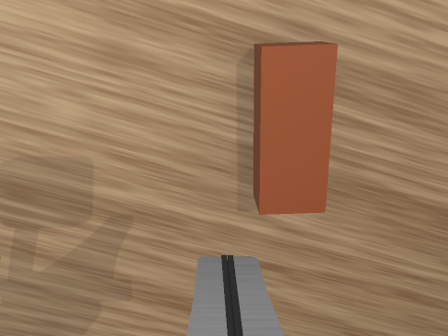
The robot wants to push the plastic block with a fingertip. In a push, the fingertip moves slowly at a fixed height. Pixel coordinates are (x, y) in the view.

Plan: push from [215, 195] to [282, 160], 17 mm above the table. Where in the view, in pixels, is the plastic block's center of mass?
[290, 128]

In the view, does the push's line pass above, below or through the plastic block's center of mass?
Below it

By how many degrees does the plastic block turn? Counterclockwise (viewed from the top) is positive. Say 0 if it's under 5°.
21
